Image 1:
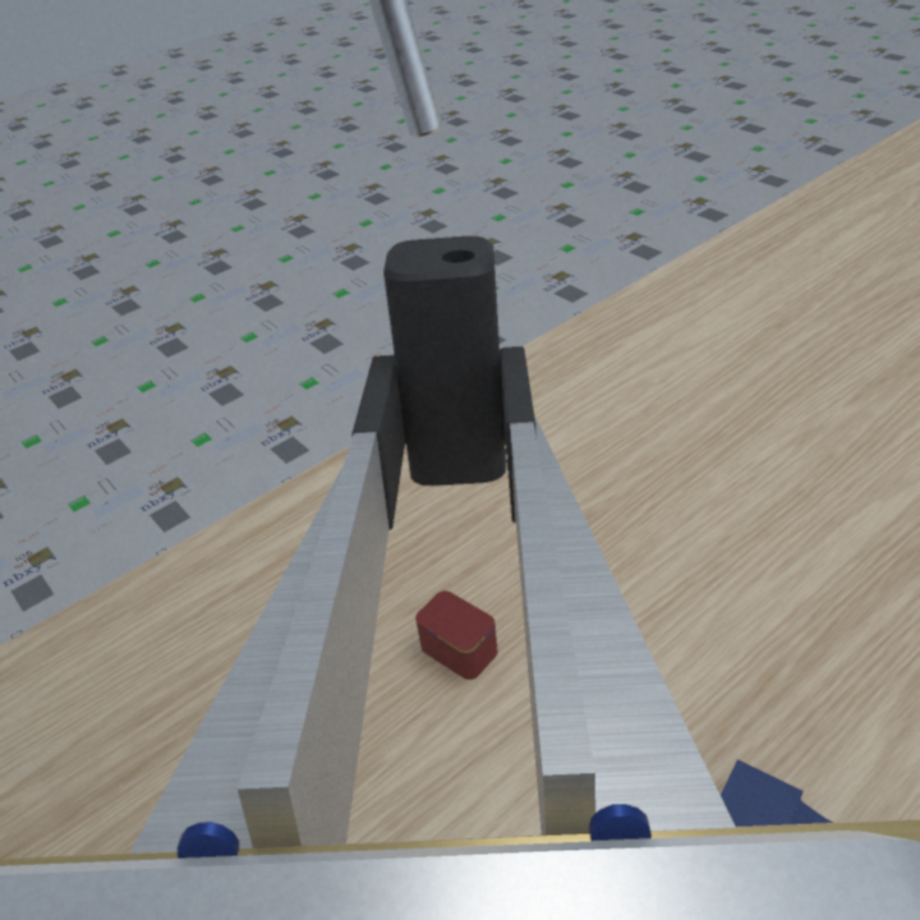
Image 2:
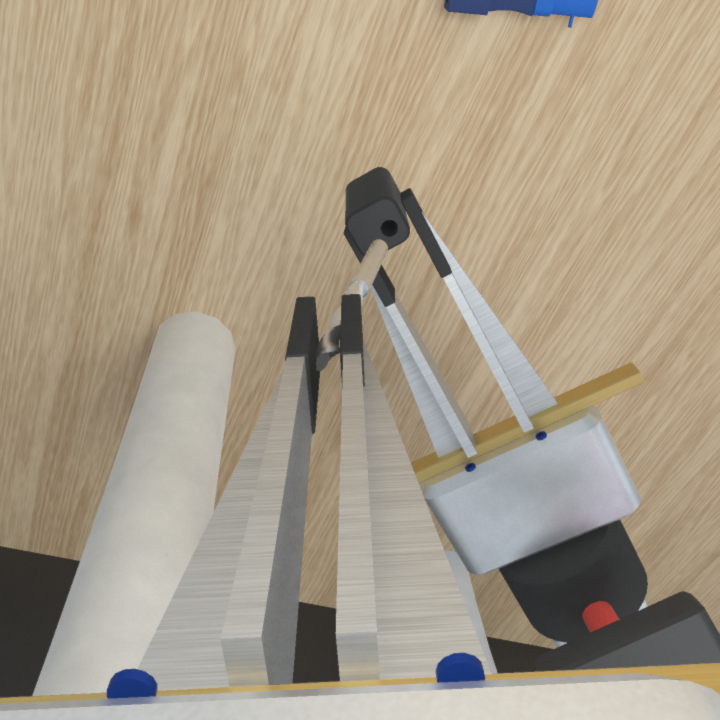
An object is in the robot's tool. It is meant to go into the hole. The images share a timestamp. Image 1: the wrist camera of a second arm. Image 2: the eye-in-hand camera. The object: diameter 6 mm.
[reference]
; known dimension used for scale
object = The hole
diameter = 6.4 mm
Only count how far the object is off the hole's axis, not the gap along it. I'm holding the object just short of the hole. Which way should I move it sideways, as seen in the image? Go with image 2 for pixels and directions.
Right.
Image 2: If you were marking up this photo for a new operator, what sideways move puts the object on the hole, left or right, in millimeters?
Right, 4.5 mm
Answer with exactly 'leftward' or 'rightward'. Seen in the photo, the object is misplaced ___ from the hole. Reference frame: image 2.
leftward
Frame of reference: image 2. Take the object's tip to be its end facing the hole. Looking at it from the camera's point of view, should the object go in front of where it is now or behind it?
behind
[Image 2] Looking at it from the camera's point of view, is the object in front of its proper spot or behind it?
front
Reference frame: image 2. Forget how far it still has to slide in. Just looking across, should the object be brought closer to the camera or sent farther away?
farther away
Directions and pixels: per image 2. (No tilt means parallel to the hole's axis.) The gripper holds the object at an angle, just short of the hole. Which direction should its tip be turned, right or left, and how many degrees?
Left, 13 degrees
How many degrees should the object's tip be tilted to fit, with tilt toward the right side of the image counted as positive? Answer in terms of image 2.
-13°
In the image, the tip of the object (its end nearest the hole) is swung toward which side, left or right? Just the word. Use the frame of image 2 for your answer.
right
